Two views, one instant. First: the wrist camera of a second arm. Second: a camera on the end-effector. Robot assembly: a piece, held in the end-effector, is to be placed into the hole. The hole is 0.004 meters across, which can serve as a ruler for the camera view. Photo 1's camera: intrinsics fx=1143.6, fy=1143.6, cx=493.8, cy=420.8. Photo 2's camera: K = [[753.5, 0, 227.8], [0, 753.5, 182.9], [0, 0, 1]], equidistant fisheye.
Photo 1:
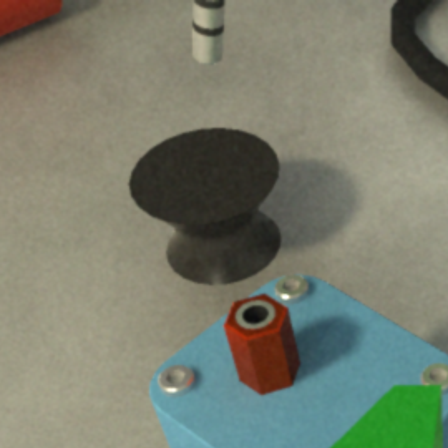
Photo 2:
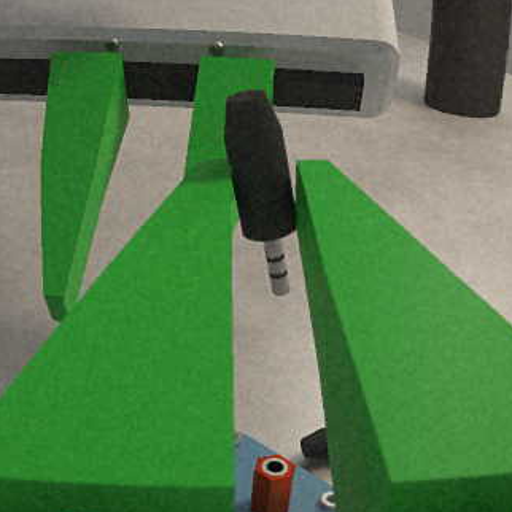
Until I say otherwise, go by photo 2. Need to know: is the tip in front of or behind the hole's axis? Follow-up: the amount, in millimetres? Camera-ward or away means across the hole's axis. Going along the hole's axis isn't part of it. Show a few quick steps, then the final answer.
Photo 2: tip at (281,293), hole at (275,466)
Photo 1: tip at (207,58), hole at (255,314)
Let g be the gap along the axis, d the offset away from photo 2's camera, and s the offset to the right in photo 2
s ≈ -2.4 mm
In photo 2 it looks 33.1 mm out along the axis: 0.74 g + 0.67 d + 0.01 s = 33.1
In photo 1 it looks 30.7 mm out along the axis: 0.71 g - 0.66 d + 0.24 s = 30.7
Solving: g = 44.4 mm, d = 0.4 mm
=> Behind, 0.4 mm
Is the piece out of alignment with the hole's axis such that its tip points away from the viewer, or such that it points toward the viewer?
Away
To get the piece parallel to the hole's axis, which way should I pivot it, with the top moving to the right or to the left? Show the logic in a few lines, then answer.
Tip at (281,293)
30 mm back along its center line: (255,147)
If it were straight, that would be at (295,144)
The difference has a component of 39.1 px to the left
At about 5.66 px/mm, that's 39.1 / 5.66 = 6.9 mm
Its top leans asin(6.9 / 30) = 13° that way, so its tip points to the right
=> Right
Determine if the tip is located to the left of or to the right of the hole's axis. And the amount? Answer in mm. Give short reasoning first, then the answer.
Tip at (281,293), hole at (275,466)
Gap along the axis ≈ 44.4 mm
Pushed straight in, it lands at (264,464)
Its miss has a component of 10.9 px to the left
Scale that way ≈ 4.5 px/mm
Offset = 10.9 / 4.5 = 2.4 mm
=> Left, 2.4 mm
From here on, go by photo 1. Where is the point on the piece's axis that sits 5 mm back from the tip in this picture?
(208,21)
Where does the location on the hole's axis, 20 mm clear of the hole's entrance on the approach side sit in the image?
(228,212)
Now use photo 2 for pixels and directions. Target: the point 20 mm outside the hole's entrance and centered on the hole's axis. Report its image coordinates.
(283,396)
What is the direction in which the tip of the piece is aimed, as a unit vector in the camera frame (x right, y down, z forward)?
[0.18, 0.91, 0.36]
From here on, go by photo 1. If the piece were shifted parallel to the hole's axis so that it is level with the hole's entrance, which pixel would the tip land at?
(271,317)
